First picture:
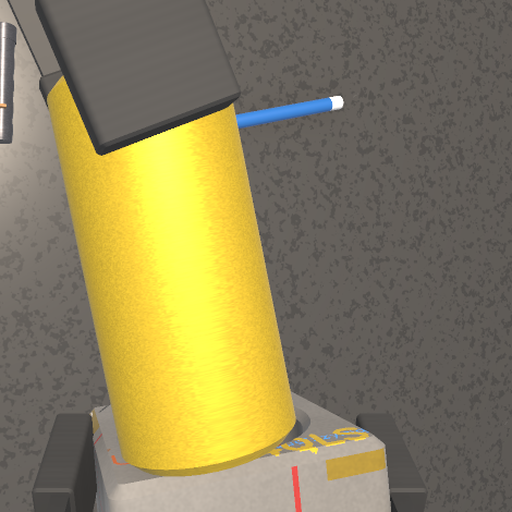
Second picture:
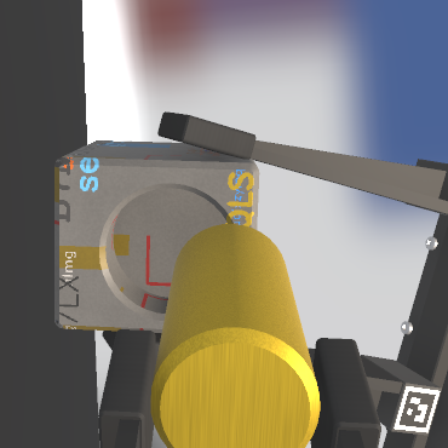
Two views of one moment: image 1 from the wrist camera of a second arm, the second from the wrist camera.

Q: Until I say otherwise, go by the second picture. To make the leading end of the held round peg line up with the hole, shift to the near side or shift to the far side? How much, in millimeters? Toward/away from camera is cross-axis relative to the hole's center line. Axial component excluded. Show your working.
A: The second picture: tip at (229,275), hole at (169,253)
The first picture: tip at (210,443), hole at (212,425)
Let g be the gap along the axis, d the offset away from the second picture's camera, and s the offset to the right in the second picture
s ≈ 17.0 mm
In the second picture it looks 2.0 mm out along the axis: 0.26 g + 0.95 d - 0.17 s = 2.0
In the first picture it looks -2.9 mm out along the axis: 0.96 g - 0.06 d - 0.28 s = -2.9
Solving: g = 2.2 mm, d = 4.5 mm
Answer: 4.5 mm to the near side

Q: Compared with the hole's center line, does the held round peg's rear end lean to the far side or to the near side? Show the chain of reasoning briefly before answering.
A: Tip at (229,275)
50 mm back along its center line: (233,368)
If it were straight, that would be at (237,345)
The difference has a component of 23.2 px to the far side
At about 4.74 px/mm, that's 23.2 / 4.74 = 4.9 mm
Its rear end leans asin(4.9 / 50) = 6° that way, so its tip points to the near side
Answer: far side

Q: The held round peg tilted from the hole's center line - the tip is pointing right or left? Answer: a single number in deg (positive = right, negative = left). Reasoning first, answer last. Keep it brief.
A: Tip at (229,275)
50 mm back along its center line: (233,368)
If it were straight, that would be at (237,345)
The difference has a component of 3.2 px left
At about 4.98 px/mm, that's 3.2 / 4.98 = 0.6 mm
Its rear end leans asin(0.6 / 50) = 1° that way, so its tip points right
Answer: +1

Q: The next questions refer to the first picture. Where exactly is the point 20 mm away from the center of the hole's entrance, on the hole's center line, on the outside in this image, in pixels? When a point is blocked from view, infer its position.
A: (203,329)

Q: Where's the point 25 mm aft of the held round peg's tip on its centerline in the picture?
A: (181,304)

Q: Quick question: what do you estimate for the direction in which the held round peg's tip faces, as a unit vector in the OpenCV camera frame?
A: [0.20, 0.98, 0.04]

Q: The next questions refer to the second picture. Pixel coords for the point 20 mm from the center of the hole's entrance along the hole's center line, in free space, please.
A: (164,273)

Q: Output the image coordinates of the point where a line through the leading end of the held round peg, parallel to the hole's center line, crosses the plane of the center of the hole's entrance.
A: (229,273)

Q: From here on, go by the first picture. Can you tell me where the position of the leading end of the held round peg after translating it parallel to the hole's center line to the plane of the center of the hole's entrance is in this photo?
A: (211,455)
